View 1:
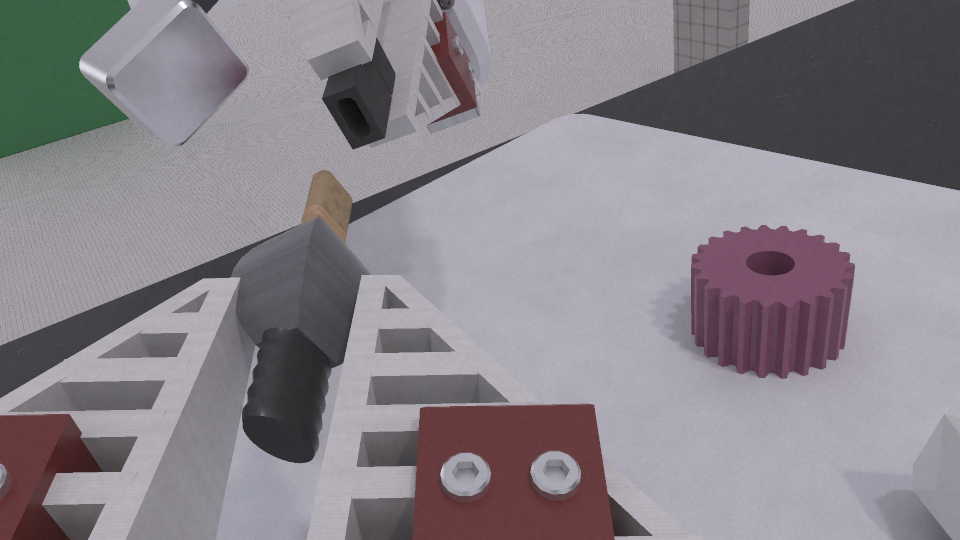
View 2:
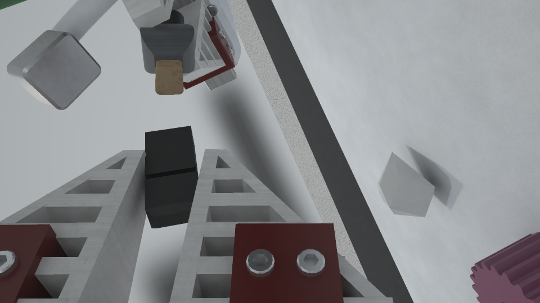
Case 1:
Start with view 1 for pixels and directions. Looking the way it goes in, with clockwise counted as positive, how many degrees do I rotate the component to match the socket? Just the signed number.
+6.8
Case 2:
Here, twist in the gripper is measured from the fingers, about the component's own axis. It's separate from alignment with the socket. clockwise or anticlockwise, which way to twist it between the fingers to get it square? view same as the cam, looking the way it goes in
clockwise
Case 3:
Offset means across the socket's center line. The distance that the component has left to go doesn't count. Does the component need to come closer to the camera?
Yes.
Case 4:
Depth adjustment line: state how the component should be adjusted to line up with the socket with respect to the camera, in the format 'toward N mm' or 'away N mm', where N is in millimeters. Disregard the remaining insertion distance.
toward 1.5 mm
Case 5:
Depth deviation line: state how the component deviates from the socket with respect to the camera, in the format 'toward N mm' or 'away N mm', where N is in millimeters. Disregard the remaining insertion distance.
away 1.5 mm
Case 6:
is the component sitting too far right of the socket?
no
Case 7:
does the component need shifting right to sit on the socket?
yes
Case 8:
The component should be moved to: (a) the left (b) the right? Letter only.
b
